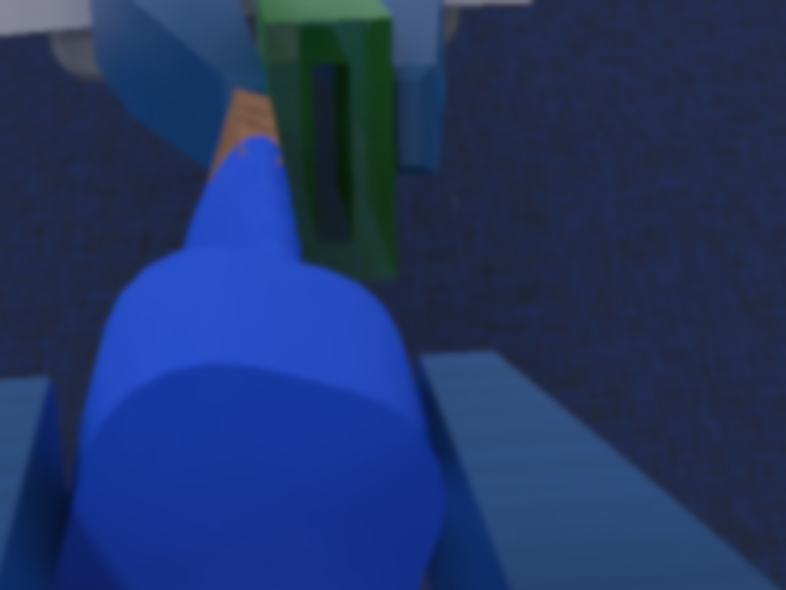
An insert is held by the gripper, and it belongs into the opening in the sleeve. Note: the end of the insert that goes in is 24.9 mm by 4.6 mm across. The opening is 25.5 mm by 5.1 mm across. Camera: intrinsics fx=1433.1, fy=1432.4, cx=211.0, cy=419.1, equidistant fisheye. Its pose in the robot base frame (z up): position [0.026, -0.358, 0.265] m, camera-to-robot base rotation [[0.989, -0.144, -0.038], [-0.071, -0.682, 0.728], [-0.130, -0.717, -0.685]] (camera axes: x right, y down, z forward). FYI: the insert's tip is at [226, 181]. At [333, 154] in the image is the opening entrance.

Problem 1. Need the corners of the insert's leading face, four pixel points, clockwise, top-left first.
[234, 91], [267, 99], [218, 267], [186, 259]

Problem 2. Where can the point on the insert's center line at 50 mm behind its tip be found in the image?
[233, 331]

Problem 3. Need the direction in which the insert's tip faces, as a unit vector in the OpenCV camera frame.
[-0.01, -0.45, 0.90]

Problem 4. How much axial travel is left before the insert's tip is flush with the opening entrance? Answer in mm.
9.5 mm

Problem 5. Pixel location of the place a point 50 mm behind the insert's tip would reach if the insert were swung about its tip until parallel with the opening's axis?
[235, 330]

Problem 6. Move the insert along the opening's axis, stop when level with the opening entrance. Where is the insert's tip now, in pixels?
[224, 161]

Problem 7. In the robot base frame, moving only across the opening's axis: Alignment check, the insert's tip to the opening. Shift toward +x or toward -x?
+x

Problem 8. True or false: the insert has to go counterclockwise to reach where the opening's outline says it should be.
True.

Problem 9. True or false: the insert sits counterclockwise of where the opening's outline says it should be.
False.

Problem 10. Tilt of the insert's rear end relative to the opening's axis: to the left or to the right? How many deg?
0°

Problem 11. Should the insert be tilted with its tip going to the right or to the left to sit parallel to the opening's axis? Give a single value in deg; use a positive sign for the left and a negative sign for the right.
0

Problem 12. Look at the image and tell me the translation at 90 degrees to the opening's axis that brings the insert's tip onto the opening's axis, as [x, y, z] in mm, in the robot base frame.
[14.7, -0.6, -1.1]

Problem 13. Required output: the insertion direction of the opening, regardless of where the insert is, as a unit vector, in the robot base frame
[0.02, 0.96, -0.29]

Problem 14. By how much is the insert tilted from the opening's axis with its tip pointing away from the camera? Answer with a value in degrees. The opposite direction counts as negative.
0

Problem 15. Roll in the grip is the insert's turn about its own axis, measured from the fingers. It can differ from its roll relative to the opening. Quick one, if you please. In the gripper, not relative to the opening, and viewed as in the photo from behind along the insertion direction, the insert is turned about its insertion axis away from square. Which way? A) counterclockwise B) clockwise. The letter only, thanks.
B

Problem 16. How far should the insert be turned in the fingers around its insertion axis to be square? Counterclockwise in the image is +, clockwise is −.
19°
